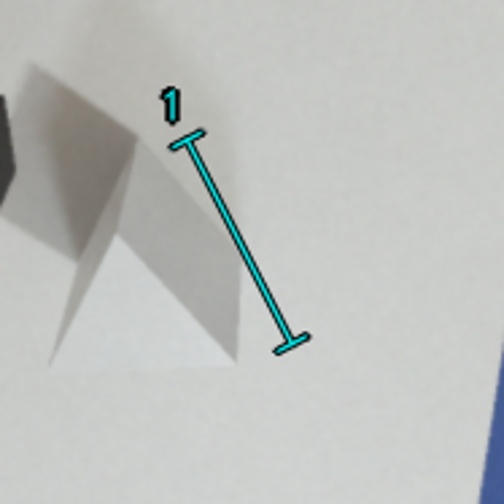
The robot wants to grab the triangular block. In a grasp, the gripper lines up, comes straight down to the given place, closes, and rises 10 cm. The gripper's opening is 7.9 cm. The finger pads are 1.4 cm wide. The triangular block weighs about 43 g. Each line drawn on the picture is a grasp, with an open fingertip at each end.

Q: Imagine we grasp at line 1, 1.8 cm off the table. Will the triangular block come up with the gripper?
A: No
